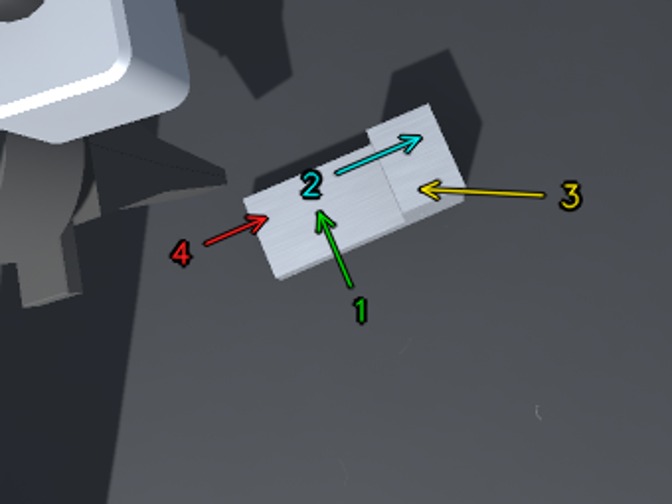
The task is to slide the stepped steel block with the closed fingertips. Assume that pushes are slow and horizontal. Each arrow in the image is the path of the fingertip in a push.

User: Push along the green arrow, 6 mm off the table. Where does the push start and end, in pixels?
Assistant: From (350, 286) to (319, 213)

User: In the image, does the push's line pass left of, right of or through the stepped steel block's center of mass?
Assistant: Left of it

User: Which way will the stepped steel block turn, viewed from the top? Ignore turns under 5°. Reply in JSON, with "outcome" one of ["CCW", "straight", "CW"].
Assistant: {"outcome": "CW"}
